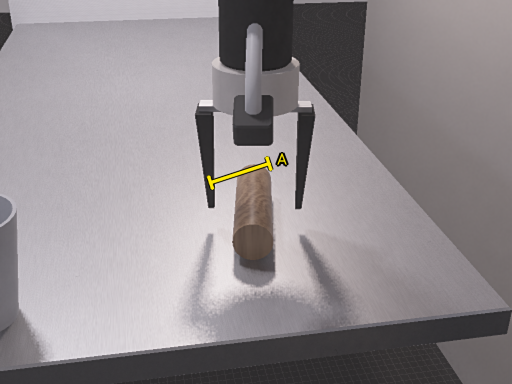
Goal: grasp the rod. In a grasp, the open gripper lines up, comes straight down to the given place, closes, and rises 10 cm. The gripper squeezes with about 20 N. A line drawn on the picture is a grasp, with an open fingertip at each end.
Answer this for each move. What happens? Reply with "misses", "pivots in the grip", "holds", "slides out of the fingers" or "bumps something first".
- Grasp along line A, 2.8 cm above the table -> slides out of the fingers
